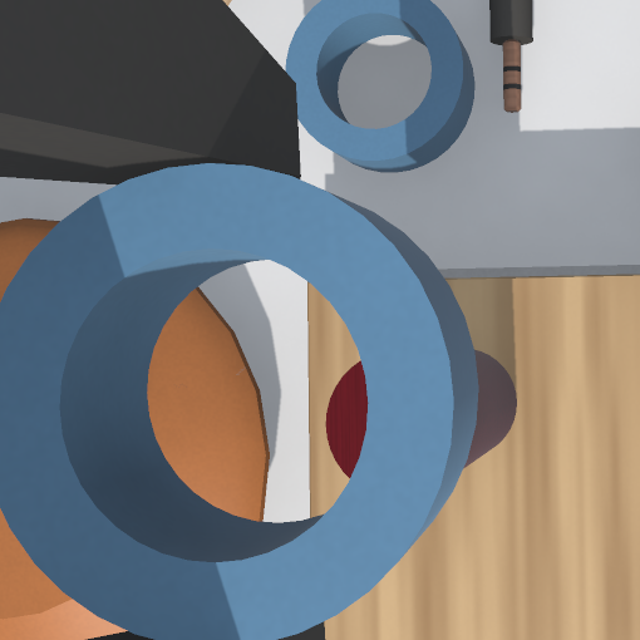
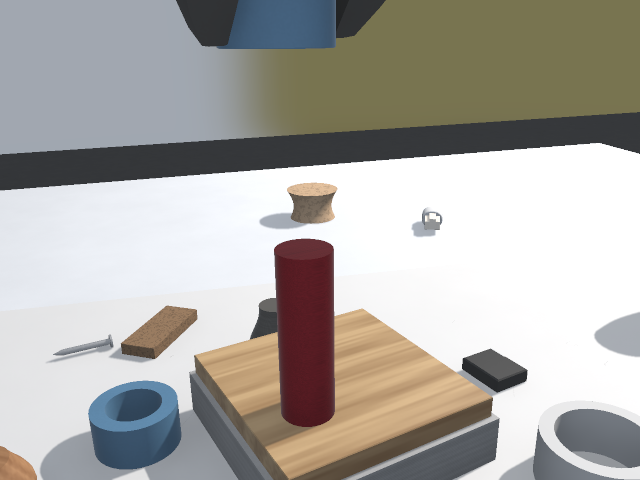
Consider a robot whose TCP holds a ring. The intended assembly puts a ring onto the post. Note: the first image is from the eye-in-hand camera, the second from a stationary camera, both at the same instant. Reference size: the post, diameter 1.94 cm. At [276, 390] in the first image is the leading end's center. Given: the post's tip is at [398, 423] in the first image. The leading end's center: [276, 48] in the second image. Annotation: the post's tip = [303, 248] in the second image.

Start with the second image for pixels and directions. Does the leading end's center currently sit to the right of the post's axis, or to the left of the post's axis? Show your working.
Leading end at [276, 48], post at [303, 248]
Gap along the axis ≈ 62.5 mm
Pushed straight on, it lands at [284, 251]
Its miss has a component of 19.8 px to the left
Scale that way ≈ 3.09 px/mm
Offset = 19.8 / 3.09 = 6.4 mm
Answer: Left

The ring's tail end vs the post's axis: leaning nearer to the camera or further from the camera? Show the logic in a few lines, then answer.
If it were straight, the ring would be seen about 87° from end-on
It's seen about 89° from end-on
Its tail end leans 89 - 87 = 2° further from the camera, so its leading end points nearer to the camera
Answer: Further

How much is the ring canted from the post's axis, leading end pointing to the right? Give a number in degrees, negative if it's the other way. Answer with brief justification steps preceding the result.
Leading end at [276, 48]
10 mm back along its center line: [275, 10]
If it were straight, that would be at [275, 10]
The difference has a component of 0.4 px to the right
At about 3.55 px/mm, that's 0.4 / 3.55 = 0.1 mm
Its tail end leans asin(0.1 / 10) = 1° that way, so its leading end points to the left
Answer: -1

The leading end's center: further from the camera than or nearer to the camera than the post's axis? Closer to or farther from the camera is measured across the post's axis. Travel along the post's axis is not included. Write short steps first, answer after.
Leading end at [276, 48], post at [303, 248]
Gap along the axis ≈ 62.5 mm
Pushed straight on, it lands at [284, 251]
Its miss has a component of 1.9 px nearer to the camera
Scale that way ≈ 1.1 px/mm
Offset = 1.9 / 1.1 = 1.7 mm
Answer: Nearer

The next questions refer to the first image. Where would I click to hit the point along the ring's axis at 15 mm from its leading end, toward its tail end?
[223, 402]

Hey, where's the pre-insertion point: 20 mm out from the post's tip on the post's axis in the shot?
[366, 434]

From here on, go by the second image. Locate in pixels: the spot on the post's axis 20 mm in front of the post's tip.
[302, 189]

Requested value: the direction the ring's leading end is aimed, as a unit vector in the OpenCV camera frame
[0.01, 0.95, 0.32]

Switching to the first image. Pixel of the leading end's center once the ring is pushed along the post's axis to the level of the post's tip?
[408, 374]
